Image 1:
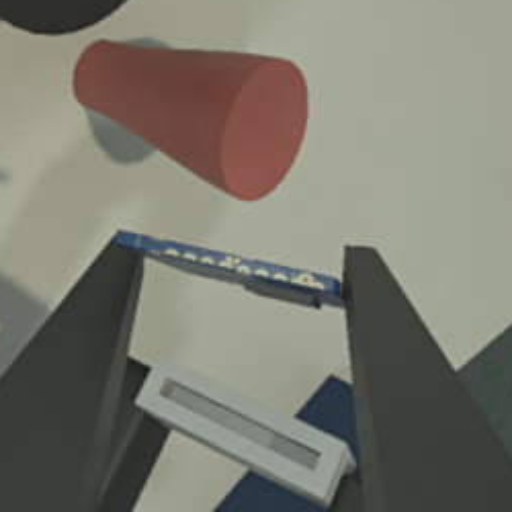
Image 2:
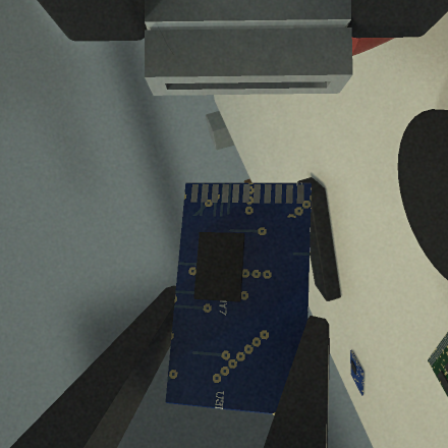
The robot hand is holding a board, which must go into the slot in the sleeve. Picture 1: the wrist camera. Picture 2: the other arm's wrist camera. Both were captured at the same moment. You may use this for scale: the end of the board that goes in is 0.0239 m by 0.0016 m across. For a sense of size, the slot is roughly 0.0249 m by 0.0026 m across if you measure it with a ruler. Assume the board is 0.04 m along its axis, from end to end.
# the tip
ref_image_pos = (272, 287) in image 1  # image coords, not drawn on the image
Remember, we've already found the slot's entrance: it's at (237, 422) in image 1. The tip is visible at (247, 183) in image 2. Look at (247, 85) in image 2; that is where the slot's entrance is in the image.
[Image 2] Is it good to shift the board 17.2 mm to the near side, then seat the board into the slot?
No. Swing the board's rear end 3.9° right and 10.3° to the far side, pivoting on its tip. Roll it 11.1° clockwise, as seen from its rear end. Then make that move, and push it straight in.
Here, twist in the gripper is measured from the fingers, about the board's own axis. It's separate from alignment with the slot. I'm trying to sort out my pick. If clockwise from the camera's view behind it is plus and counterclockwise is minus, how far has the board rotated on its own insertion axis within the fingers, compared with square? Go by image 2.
10.1°
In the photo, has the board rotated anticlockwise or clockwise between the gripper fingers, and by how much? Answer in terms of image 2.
It has rotated 10.1° clockwise between the fingers.
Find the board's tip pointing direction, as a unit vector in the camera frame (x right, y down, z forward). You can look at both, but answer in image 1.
[0.16, 0.32, 0.93]
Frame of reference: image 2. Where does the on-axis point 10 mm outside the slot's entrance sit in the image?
(248, 150)
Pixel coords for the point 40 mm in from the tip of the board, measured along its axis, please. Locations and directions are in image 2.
(234, 407)
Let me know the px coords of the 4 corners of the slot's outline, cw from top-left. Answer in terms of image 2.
(164, 83), (330, 81), (326, 87), (167, 89)
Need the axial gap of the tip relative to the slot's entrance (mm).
12.7 mm
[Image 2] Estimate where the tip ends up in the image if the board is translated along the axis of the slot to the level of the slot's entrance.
(246, 117)
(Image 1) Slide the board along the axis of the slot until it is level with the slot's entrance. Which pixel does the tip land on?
(283, 309)
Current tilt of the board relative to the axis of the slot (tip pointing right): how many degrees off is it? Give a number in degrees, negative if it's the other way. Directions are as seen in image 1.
0.4
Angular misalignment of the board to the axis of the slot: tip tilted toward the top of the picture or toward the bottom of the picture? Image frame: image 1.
Up
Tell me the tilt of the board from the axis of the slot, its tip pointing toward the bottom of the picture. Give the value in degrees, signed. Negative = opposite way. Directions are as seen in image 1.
-11.0
